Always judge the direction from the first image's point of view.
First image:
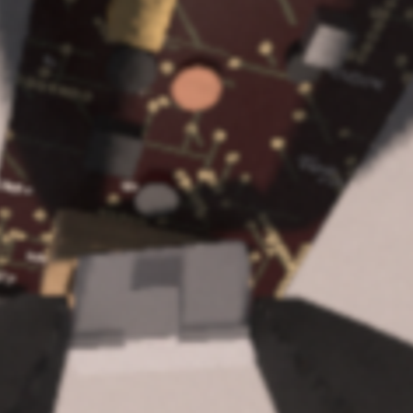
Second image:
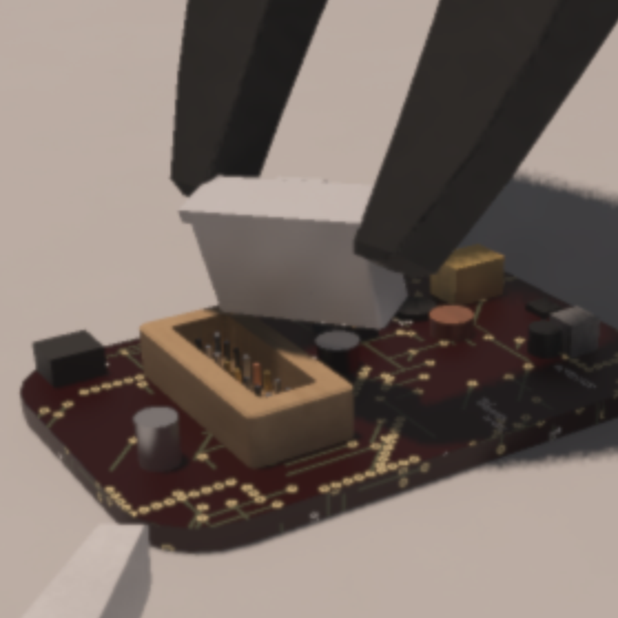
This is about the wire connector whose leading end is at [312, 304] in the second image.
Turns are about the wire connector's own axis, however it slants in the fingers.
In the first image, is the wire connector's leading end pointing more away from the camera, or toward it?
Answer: away
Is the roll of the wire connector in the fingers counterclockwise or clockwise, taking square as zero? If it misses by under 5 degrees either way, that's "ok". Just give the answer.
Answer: counterclockwise
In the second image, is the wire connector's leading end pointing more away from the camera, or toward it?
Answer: away
